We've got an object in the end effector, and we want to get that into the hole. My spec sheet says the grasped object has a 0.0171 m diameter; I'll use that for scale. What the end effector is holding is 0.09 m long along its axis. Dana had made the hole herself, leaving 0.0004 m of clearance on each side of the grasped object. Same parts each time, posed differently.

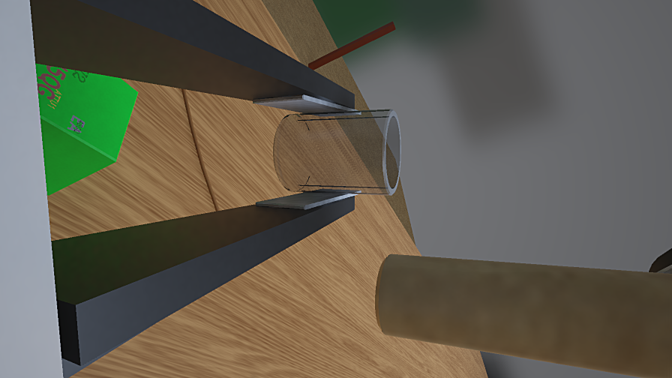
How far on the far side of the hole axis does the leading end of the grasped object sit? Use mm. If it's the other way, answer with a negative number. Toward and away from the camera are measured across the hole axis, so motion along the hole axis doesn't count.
-7
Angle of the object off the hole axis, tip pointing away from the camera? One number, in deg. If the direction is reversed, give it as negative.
3
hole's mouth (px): [393, 152]
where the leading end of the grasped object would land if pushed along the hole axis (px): [380, 292]
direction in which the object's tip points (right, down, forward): [-0.92, 0.00, 0.40]
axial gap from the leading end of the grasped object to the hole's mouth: 1 mm

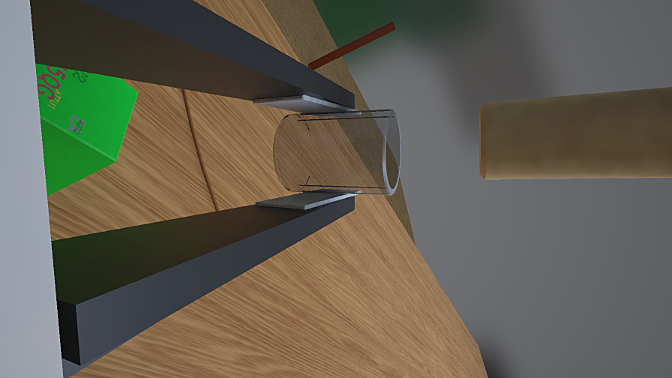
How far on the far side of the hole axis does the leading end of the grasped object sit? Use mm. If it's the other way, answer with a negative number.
-1
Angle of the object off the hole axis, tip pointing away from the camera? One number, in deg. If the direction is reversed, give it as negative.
0
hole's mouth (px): [393, 152]
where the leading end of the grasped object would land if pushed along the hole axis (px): [393, 143]
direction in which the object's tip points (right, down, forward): [-0.93, 0.00, 0.36]
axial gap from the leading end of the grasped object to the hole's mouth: 20 mm

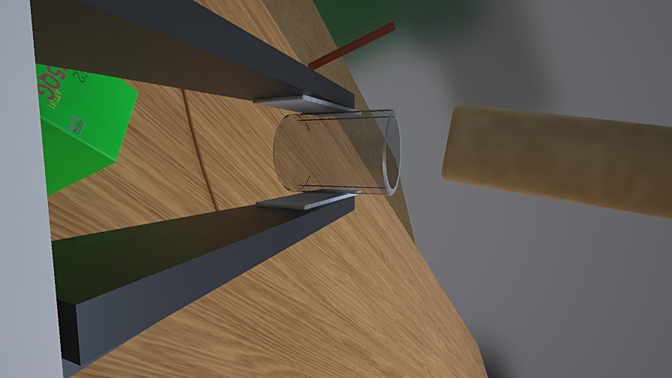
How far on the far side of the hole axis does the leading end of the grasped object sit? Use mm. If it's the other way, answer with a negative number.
-4
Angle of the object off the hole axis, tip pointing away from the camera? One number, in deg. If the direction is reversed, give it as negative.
-2
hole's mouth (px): [393, 152]
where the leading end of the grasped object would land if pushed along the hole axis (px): [390, 143]
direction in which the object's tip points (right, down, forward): [-0.94, -0.18, 0.29]
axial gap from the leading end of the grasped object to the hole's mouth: 13 mm

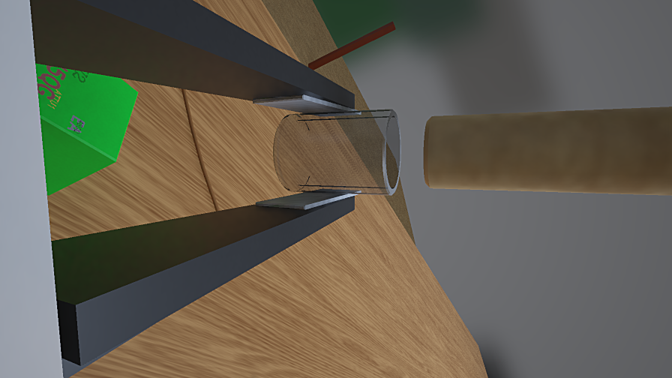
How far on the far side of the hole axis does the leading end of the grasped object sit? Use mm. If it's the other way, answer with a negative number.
0
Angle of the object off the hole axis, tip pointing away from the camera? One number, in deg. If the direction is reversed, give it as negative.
0
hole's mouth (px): [393, 152]
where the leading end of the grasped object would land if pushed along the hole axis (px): [393, 152]
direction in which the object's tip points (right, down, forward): [-0.94, -0.03, 0.35]
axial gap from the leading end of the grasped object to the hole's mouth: 8 mm

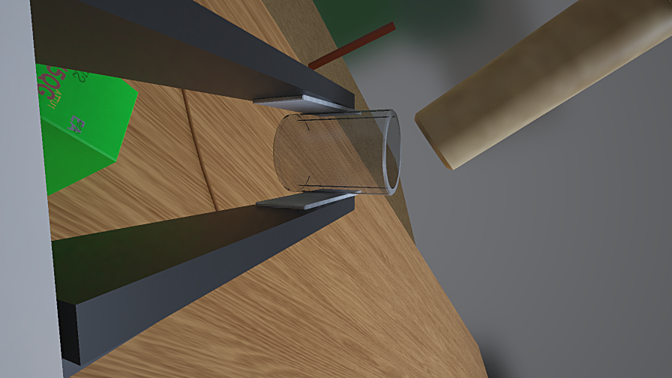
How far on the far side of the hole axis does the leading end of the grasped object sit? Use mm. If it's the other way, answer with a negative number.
6
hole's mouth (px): [393, 152]
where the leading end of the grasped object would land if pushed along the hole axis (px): [398, 144]
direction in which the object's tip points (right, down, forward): [-0.79, 0.53, 0.31]
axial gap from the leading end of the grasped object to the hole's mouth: 8 mm

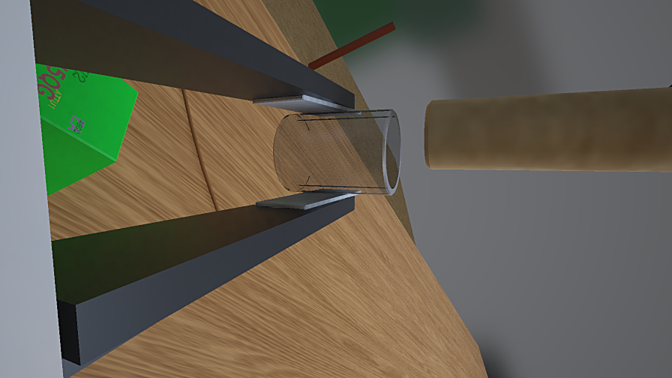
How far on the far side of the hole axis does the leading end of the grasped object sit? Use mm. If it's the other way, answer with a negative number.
5
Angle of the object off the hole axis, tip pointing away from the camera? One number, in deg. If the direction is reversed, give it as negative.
0
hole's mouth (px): [393, 152]
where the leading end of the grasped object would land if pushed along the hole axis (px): [397, 136]
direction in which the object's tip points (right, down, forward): [-0.94, -0.03, 0.35]
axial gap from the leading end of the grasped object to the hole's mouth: 8 mm

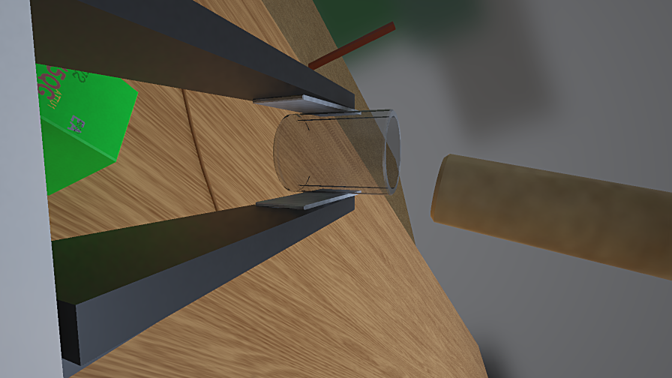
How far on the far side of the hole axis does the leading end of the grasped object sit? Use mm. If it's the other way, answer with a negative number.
3
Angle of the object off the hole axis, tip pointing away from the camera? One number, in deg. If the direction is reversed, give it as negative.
1
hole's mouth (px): [393, 152]
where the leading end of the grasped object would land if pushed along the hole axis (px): [395, 186]
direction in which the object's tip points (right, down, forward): [-0.91, -0.21, 0.36]
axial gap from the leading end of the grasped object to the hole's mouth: 11 mm

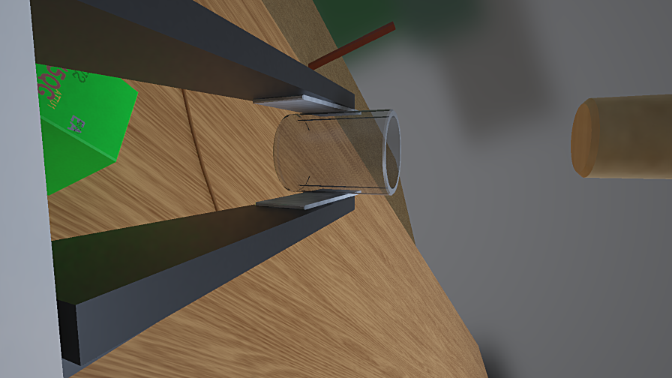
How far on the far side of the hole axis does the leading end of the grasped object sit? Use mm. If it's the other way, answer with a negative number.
5
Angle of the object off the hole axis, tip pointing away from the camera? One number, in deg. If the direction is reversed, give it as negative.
0
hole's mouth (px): [393, 152]
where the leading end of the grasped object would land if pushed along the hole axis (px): [397, 141]
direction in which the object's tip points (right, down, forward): [-0.94, -0.03, 0.35]
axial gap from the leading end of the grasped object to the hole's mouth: 40 mm
